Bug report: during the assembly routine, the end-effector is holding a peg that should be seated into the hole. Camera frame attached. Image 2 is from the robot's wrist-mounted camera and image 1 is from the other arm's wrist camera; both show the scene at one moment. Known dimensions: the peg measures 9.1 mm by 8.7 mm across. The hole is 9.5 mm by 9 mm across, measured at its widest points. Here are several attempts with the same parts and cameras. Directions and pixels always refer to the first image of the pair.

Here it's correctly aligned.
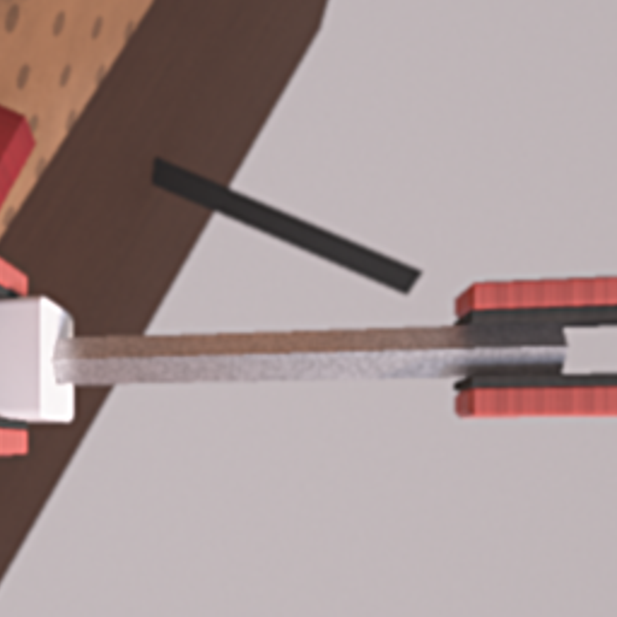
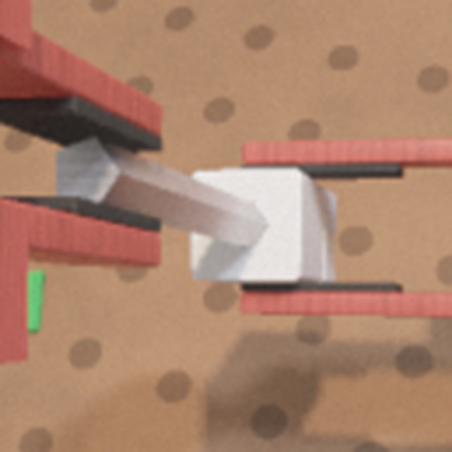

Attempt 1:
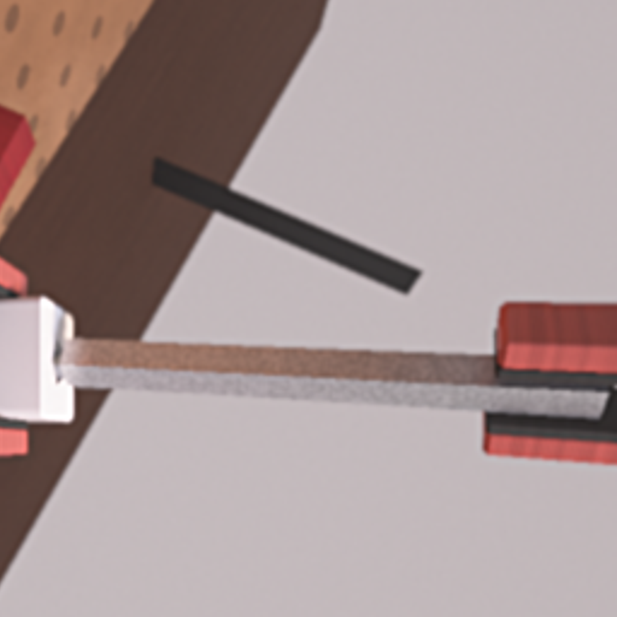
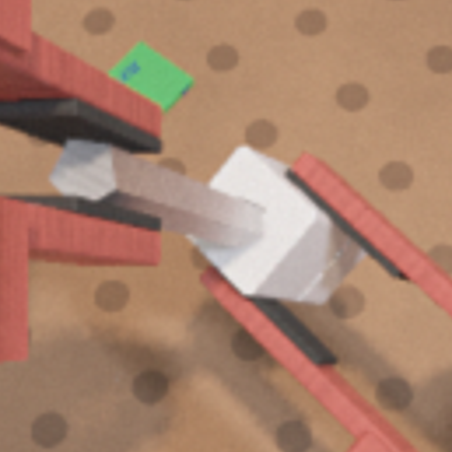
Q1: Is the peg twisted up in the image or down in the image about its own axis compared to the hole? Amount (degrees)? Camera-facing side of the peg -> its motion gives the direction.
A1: down, 15°
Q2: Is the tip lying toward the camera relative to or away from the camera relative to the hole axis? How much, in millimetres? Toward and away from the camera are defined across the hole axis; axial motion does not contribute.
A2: toward, 1.8 mm

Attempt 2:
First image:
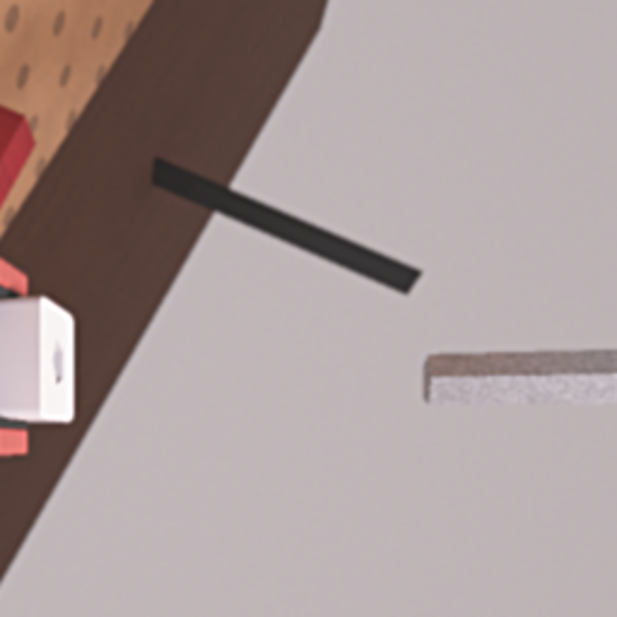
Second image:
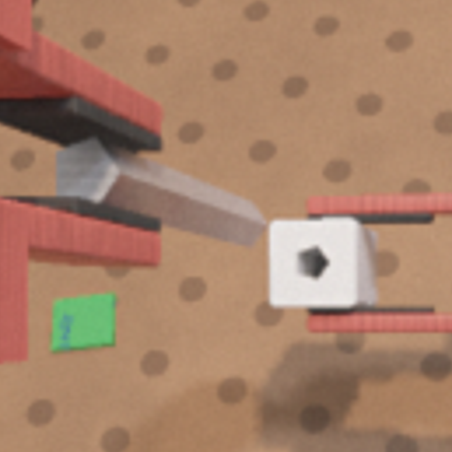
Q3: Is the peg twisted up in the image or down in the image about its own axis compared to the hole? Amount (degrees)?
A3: up, 1°
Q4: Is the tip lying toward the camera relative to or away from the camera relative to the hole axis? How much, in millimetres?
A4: away, 1.2 mm

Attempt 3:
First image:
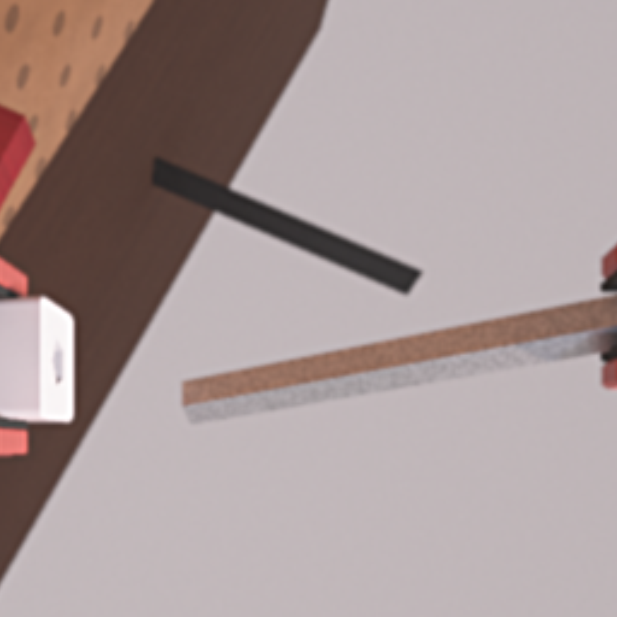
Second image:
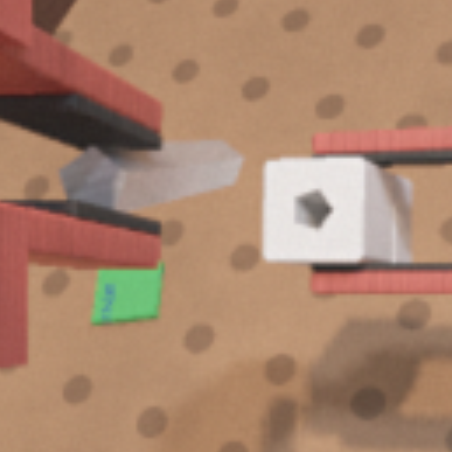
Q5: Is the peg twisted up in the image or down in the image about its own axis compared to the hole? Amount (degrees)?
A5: down, 14°
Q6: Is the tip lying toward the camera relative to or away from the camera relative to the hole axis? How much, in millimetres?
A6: away, 10.7 mm

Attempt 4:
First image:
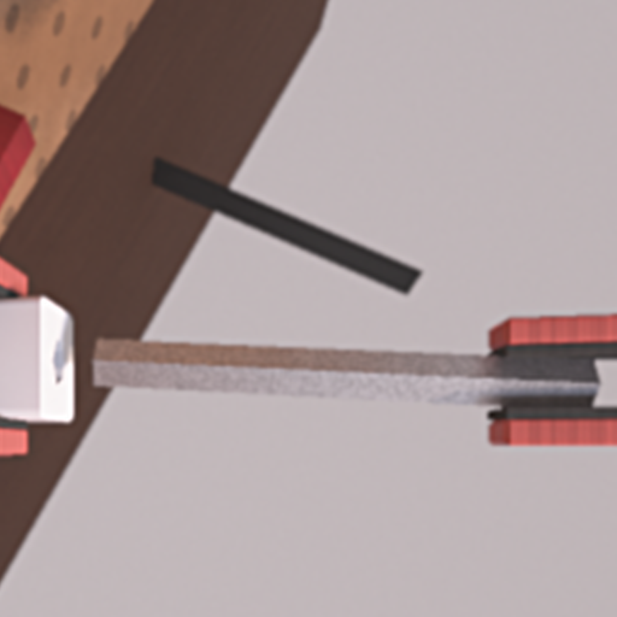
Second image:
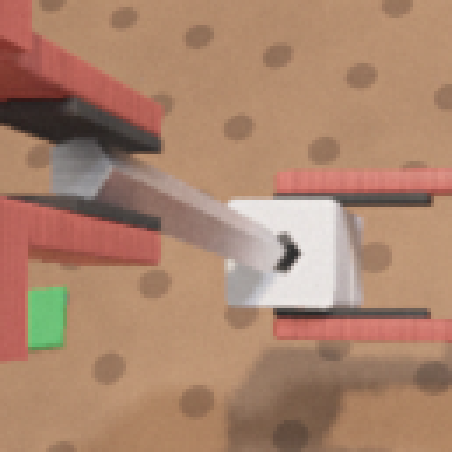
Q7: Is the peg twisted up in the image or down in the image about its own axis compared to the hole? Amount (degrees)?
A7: 0°
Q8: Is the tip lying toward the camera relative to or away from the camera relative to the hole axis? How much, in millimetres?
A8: away, 2.0 mm

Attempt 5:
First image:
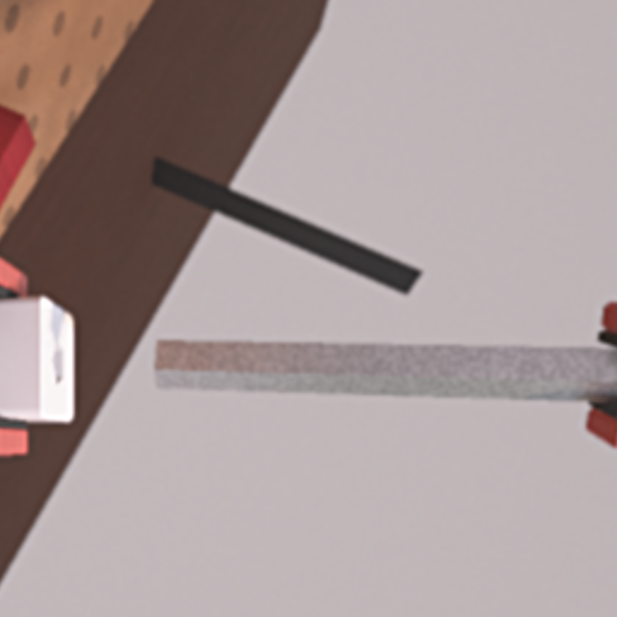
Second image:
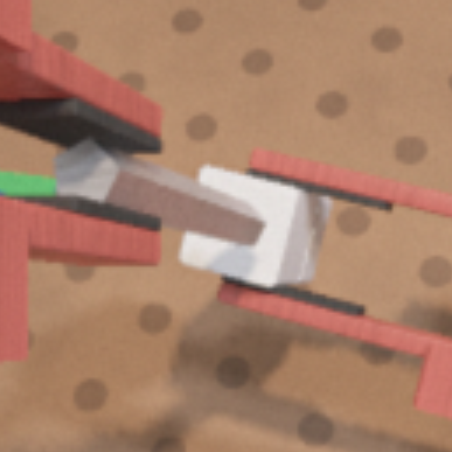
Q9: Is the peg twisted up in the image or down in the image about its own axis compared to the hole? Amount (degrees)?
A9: down, 22°
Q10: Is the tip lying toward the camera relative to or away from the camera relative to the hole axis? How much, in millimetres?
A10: toward, 6.9 mm
